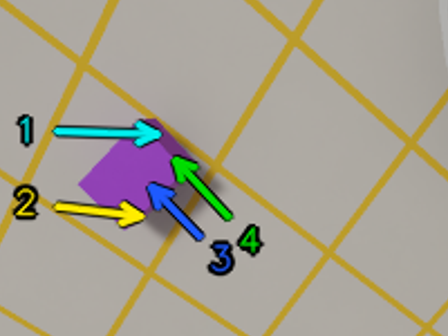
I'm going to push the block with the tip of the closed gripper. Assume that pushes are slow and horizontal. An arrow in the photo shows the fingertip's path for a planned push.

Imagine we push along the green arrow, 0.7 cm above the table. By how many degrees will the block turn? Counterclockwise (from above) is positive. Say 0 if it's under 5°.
34
